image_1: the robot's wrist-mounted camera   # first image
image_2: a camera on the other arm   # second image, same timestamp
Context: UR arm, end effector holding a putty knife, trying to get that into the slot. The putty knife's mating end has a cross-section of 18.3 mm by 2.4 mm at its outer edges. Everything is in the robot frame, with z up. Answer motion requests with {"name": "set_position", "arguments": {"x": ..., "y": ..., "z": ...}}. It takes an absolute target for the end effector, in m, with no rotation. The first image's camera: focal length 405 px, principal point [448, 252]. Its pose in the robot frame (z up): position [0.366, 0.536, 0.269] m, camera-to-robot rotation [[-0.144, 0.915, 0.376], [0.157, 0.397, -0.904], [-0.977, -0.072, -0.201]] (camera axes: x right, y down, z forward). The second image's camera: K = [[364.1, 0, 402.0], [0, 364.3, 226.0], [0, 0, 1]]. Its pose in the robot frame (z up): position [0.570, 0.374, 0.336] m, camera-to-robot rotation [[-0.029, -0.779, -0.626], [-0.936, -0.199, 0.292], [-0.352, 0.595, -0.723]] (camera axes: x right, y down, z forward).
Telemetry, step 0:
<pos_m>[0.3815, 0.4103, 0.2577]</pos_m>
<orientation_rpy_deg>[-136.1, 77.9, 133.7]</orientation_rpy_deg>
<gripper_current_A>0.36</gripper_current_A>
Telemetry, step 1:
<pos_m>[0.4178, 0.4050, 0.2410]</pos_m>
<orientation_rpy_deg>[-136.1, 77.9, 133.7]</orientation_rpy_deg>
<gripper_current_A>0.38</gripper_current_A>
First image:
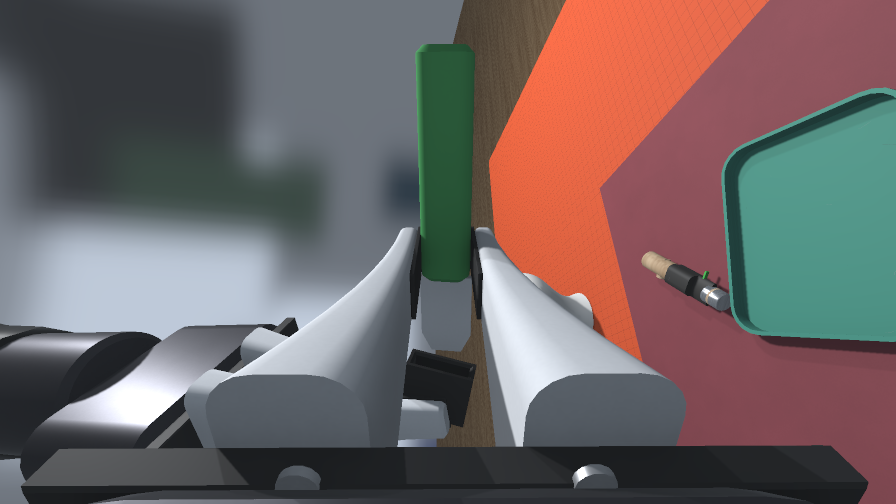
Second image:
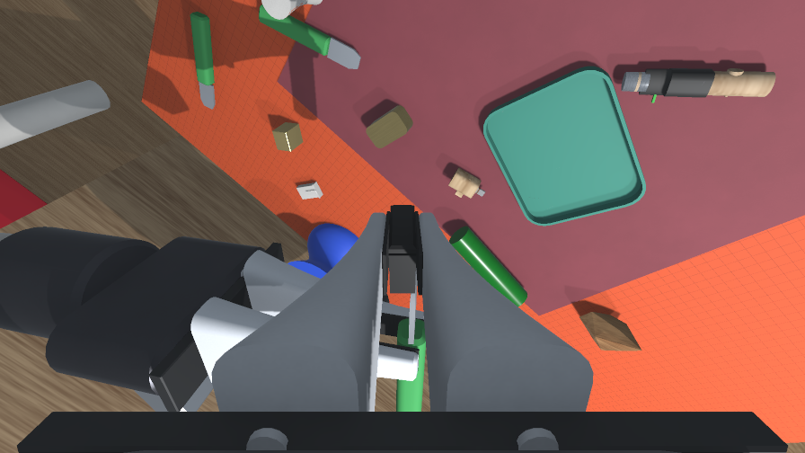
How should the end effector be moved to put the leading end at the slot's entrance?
{"name": "set_position", "arguments": {"x": 0.4212, "y": 0.4095, "z": 0.2429}}
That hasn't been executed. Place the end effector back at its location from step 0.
{"name": "set_position", "arguments": {"x": 0.3815, "y": 0.4103, "z": 0.2577}}
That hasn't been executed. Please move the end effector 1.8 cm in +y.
{"name": "set_position", "arguments": {"x": 0.4178, "y": 0.4230, "z": 0.2410}}
